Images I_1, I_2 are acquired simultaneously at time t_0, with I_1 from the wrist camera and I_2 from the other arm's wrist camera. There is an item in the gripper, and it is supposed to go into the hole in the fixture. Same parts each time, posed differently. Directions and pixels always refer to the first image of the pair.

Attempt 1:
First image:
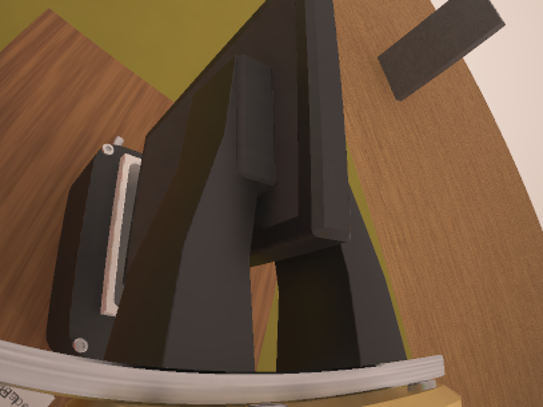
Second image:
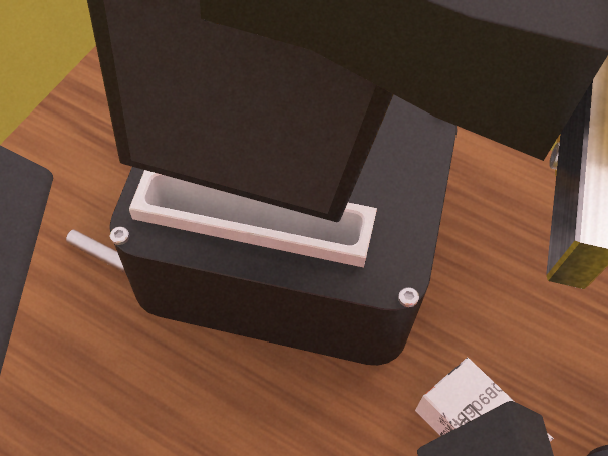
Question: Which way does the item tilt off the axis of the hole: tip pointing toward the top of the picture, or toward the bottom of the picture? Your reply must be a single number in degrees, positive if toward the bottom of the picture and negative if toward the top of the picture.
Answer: -8

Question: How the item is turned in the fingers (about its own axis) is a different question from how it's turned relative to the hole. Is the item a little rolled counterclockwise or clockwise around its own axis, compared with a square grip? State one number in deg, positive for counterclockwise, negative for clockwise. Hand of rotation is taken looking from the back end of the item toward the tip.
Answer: 0
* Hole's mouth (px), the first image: (134, 232)

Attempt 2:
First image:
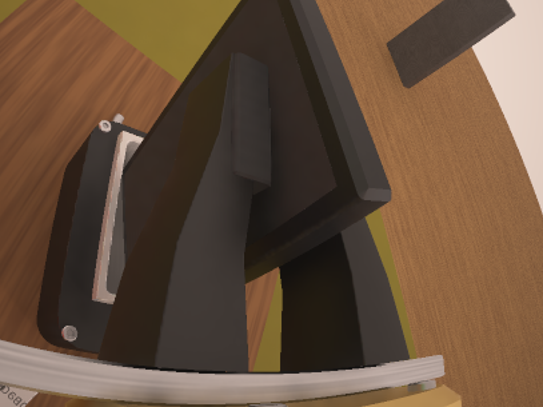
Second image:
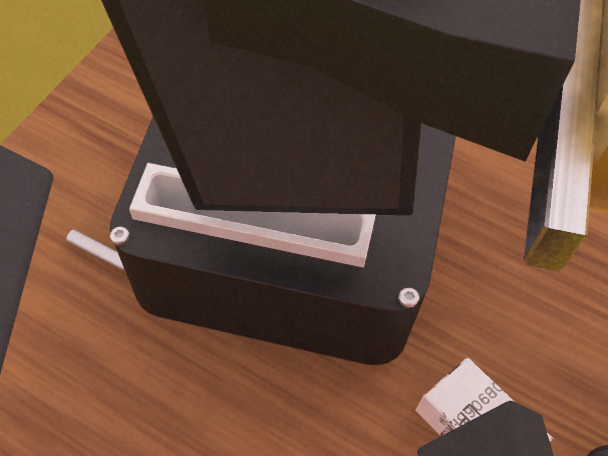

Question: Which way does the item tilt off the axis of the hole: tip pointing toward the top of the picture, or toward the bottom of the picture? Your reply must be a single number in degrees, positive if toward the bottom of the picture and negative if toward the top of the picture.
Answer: +6

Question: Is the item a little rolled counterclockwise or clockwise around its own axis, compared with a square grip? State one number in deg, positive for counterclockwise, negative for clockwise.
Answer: +7
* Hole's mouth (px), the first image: (129, 214)

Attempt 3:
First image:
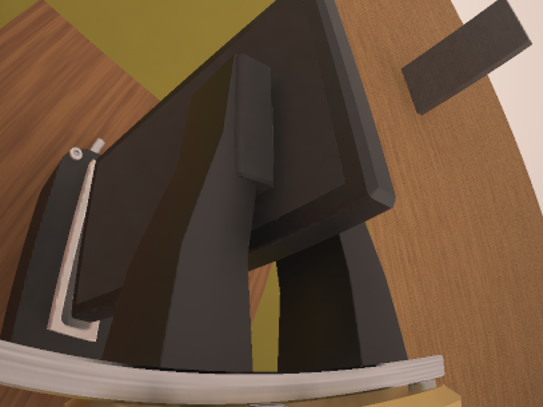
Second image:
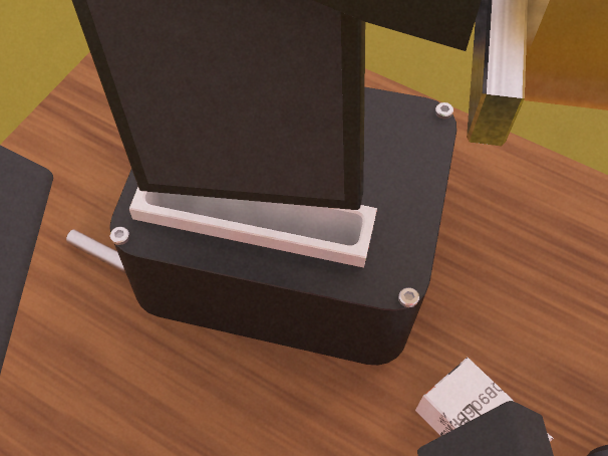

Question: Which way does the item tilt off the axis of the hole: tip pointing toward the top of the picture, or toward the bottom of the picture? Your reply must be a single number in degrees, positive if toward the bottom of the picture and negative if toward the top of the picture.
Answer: +6

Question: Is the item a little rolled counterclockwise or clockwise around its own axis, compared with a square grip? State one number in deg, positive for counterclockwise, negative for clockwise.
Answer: -1
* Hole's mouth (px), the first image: (92, 246)
